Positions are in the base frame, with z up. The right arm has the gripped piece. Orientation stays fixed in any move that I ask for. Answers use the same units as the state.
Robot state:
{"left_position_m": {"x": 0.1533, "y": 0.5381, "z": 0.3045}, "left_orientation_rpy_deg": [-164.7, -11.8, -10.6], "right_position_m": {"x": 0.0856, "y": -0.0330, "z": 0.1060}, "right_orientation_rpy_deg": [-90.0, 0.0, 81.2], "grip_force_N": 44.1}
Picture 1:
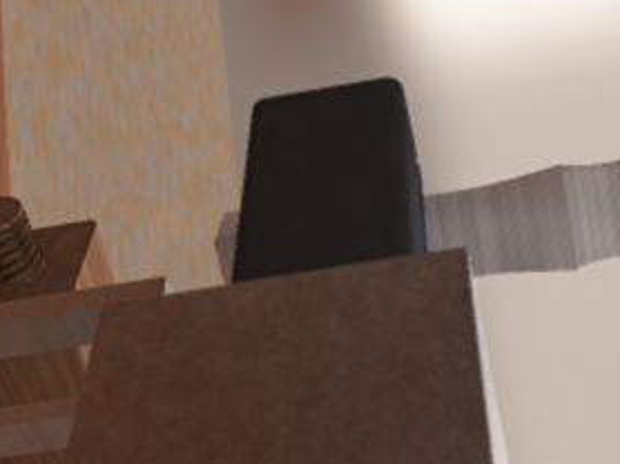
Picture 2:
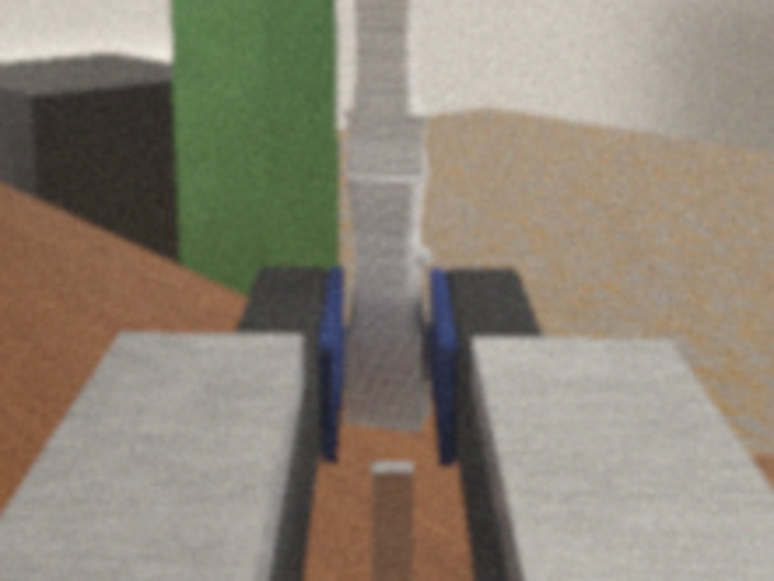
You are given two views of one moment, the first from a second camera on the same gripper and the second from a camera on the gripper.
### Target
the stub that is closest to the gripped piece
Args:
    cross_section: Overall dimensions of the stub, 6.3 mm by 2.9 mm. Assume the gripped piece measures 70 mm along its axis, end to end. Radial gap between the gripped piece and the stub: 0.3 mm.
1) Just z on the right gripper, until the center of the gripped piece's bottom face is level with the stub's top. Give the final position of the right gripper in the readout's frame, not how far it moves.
{"x": 0.0856, "y": -0.0330, "z": 0.0995}
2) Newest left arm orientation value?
[-164.7, -11.8, -10.6]
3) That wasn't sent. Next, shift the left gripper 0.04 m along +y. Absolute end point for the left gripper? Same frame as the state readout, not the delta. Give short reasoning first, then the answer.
Now at {"x": 0.1533, "y": 0.5381, "z": 0.3045}
Move by {"x": 0.0000, "y": 0.0400, "z": 0.0000}
x: 0.1533 + 0.0000 = 0.1533
y: 0.5381 + 0.0400 = 0.5781
z: 0.3045 + 0.0000 = 0.3045
=> {"x": 0.1533, "y": 0.5781, "z": 0.3045}
